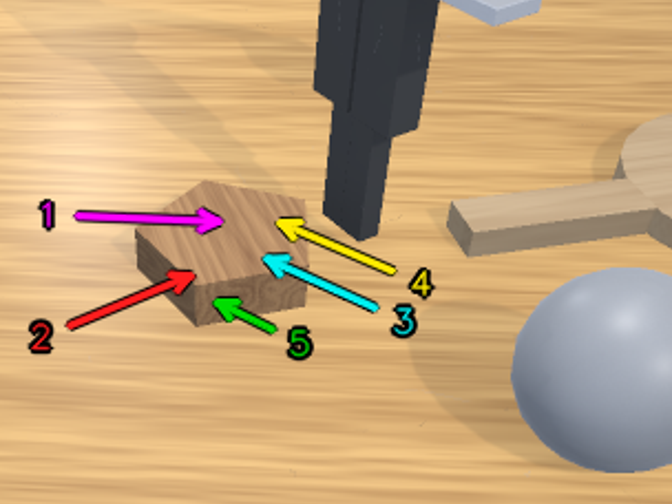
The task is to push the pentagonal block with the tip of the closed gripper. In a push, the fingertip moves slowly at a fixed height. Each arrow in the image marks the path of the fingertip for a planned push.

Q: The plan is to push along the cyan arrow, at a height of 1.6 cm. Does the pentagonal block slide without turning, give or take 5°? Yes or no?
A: Yes
